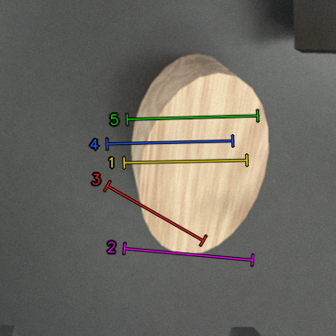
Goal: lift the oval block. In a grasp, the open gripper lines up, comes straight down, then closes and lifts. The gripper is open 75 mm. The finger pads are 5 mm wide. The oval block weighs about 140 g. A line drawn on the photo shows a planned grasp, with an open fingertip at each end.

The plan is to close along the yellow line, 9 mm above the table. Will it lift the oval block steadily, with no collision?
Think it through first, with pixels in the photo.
Open fingertips: (124, 162) and (246, 160)
Way in: clear.
The fingers overlap it by 35 mm from their tips.
Width at the pads: 65 mm
Once gripped, the pads press on it head-on.
Weight: about 140 g
Center of mass: (192, 158), 8 mm horizontally from the middle of where it's gripped
The pads can hold that.
Answer: Yes
